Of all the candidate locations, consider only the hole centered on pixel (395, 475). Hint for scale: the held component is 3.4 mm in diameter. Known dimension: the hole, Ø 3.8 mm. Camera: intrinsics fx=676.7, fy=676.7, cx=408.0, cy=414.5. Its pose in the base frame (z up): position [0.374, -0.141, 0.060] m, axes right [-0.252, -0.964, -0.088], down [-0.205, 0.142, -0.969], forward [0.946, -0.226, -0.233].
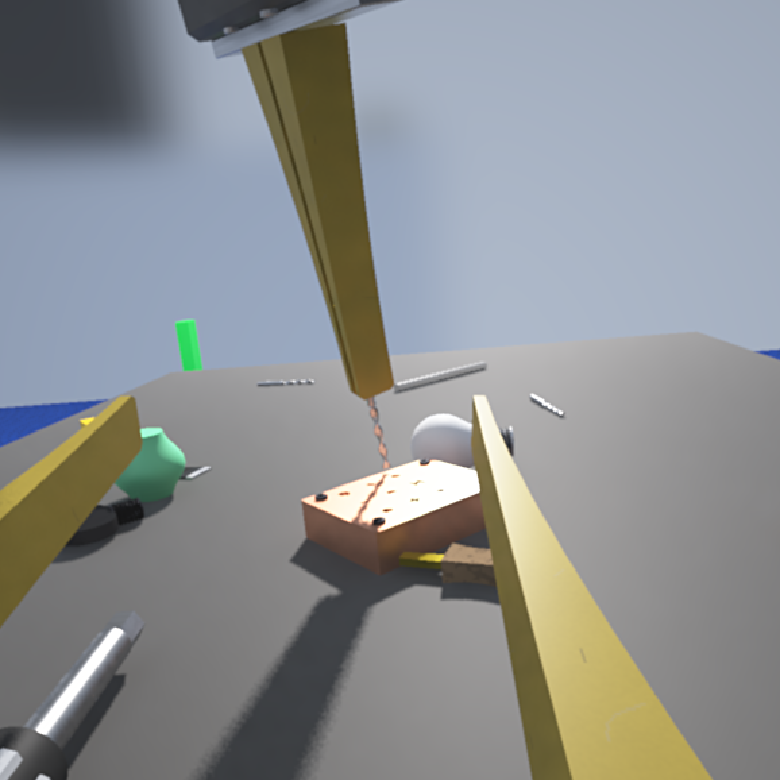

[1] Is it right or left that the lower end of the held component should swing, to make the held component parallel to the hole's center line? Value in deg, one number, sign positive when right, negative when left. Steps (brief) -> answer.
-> Lower end at [386, 467]
30 mm back along its center line: [371, 402]
If it were straight, that would be at [379, 395]
The difference has a component of 8.4 px left
At about 2.55 px/mm, that's 8.4 / 2.55 = 3.3 mm
Its top leans asin(3.3 / 30) = 6° that way, so its lower end points right
So: -6
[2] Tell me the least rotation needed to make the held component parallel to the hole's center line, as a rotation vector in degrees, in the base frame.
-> [9, 12, 0]
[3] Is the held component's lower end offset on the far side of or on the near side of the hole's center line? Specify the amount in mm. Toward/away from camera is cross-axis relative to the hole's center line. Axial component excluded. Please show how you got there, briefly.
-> Lower end at [386, 467], hole at [395, 475]
Gap along the axis ≈ 2.1 mm
Pushed straight in, it lands at [387, 472]
Its miss has a component of 4.8 px to the far side
Scale that way ≈ 0.78 px/mm
Offset = 4.8 / 0.78 = 6.2 mm
So: far side, 6.2 mm
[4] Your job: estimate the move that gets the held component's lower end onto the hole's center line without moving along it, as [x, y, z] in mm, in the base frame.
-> [-6.6, -2.0, 0.0]
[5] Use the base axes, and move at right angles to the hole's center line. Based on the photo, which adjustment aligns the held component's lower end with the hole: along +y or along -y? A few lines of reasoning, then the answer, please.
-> Move right ≈ 3.2 mm, along [-0.20, -0.98, 0.00]
Move to the far side ≈ -6.1 mm, along [0.98, -0.20, 0.00]
y: 3.2 × -0.98 + -6.1 × -0.2 = -1.9 mm
So: -y
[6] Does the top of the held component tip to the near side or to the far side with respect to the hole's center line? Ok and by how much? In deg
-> near side, 14°
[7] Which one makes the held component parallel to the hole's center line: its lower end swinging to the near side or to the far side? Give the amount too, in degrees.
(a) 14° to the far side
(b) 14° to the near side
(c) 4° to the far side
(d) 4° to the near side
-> b
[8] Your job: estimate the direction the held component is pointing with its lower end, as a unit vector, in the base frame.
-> [0.21, -0.16, -0.96]
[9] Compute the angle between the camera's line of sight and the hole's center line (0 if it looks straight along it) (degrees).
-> 72°
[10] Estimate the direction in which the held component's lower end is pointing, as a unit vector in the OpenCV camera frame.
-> [0.18, 0.87, 0.46]
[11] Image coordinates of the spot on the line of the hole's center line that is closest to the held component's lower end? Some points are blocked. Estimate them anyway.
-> [395, 471]
